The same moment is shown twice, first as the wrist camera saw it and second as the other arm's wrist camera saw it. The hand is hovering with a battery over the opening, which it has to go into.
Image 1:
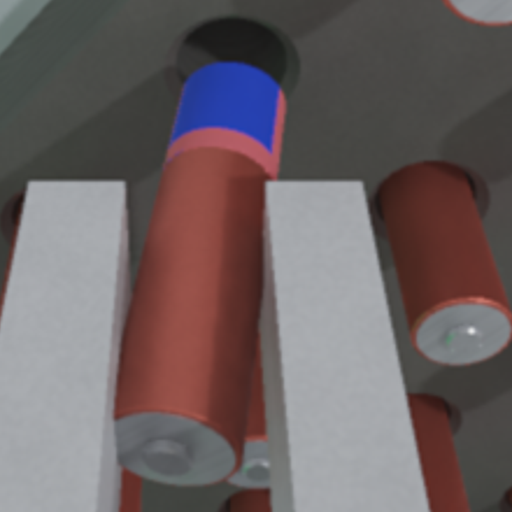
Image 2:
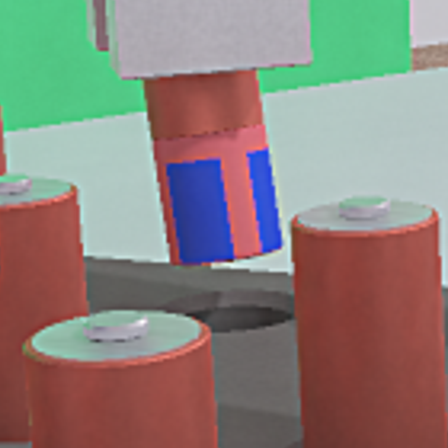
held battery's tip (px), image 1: x=233, y=100
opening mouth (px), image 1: x=232, y=70
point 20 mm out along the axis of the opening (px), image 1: x=237, y=167
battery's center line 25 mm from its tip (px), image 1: x=207, y=244
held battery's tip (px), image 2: x=227, y=257
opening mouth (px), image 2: x=229, y=310
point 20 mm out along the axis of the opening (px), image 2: x=219, y=155
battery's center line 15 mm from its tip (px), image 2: x=209, y=139
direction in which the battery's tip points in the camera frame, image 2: [0.14, 0.99, 0.09]
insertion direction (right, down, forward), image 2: [0.04, 0.97, 0.23]
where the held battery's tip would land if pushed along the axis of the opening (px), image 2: x=230, y=310
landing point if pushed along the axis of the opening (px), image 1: x=231, y=69

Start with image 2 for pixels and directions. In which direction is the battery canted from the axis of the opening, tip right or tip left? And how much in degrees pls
5° right

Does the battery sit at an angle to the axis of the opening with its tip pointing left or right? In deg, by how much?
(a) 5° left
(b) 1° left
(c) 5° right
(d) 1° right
c

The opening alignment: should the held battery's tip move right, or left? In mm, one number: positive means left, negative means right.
0.2

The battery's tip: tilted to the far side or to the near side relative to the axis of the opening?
near side

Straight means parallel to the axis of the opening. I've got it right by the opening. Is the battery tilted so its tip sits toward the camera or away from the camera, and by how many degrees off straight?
Tip toward the camera, 8°

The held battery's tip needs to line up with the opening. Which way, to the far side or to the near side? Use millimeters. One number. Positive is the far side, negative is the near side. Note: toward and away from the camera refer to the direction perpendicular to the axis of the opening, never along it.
0.0

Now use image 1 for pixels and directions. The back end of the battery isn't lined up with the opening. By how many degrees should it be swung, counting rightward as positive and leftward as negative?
+9°

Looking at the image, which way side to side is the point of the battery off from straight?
Right
